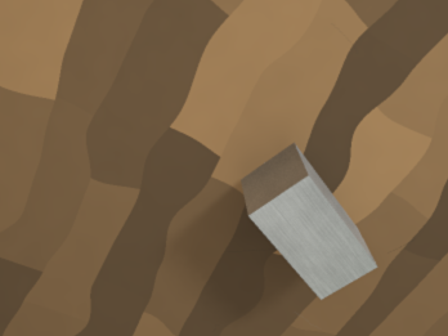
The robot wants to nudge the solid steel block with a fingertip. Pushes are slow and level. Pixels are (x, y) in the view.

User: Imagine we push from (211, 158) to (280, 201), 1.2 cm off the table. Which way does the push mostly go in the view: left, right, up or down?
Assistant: right

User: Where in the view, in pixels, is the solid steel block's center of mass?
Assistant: (307, 222)

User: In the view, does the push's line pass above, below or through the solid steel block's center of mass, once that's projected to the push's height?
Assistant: Through it

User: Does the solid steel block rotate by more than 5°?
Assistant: No.
